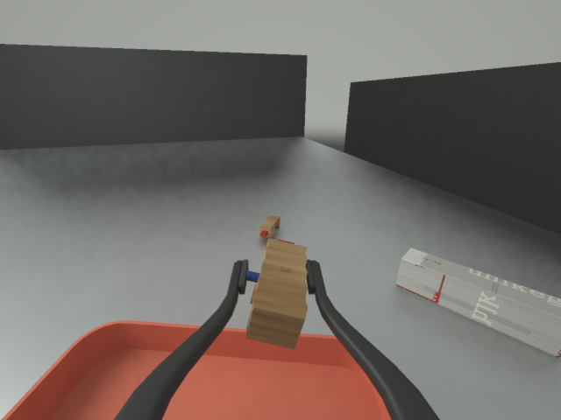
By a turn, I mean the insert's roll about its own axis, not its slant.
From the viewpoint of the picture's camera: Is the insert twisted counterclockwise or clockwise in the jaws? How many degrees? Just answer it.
12° clockwise
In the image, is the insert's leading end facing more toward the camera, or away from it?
Away
